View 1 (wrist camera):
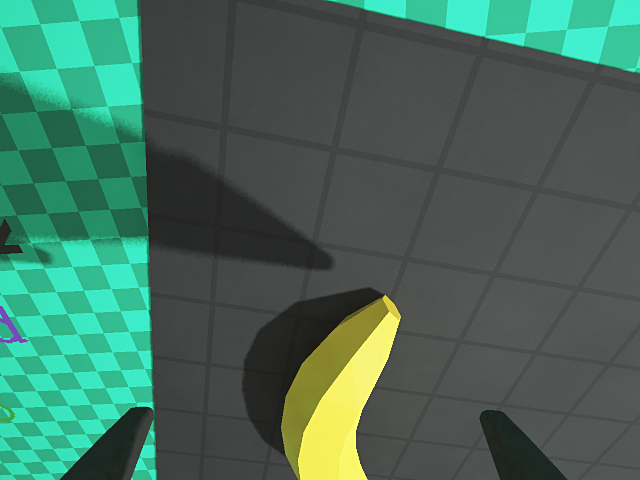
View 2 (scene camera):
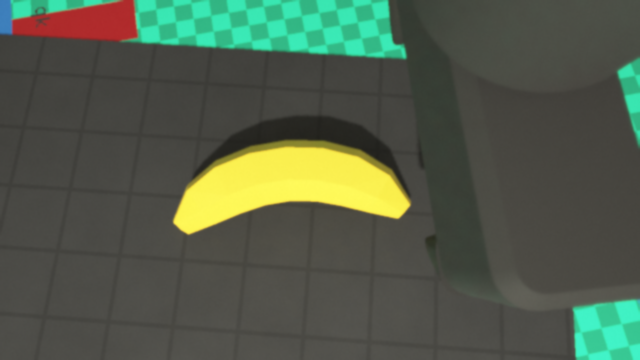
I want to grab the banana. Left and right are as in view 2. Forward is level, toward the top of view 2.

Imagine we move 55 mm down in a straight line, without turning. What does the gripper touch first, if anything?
The table
